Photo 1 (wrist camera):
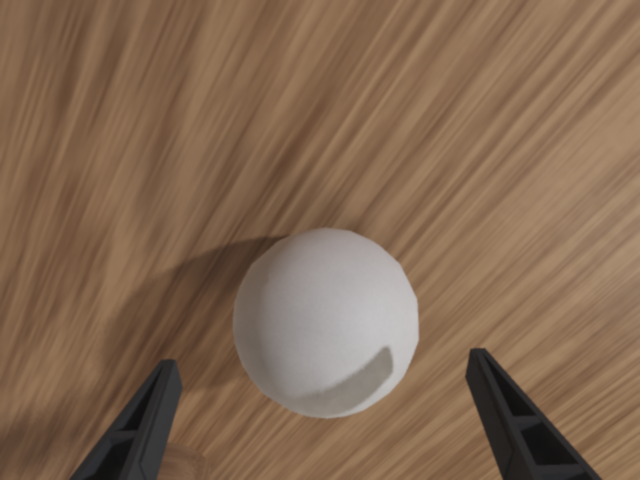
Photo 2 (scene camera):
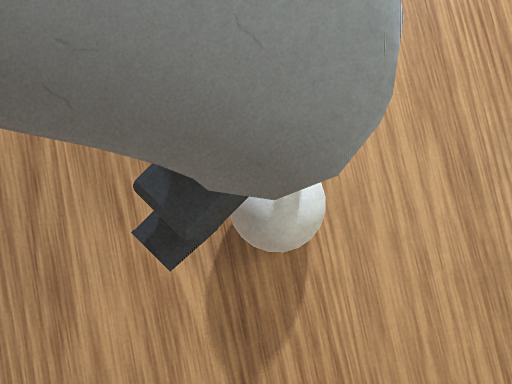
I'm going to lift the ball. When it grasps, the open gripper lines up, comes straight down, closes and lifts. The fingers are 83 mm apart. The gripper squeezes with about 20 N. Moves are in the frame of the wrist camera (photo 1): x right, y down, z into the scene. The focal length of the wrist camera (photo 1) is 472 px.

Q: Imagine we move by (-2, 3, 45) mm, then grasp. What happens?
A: It's held firmly, and lifts cleanly.
